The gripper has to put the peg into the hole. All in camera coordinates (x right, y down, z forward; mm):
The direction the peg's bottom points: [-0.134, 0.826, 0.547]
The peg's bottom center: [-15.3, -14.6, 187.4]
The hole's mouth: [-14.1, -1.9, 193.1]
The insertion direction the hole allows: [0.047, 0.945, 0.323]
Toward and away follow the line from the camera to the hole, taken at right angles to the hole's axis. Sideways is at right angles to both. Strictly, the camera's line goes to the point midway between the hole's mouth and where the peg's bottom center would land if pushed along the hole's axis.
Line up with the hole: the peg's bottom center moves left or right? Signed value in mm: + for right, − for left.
0.7

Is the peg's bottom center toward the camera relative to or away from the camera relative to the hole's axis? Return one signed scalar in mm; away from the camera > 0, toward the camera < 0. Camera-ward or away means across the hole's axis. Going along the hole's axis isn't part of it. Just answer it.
-1.2

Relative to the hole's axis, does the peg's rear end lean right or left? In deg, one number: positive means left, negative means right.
-9

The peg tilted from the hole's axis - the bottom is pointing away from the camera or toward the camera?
Away
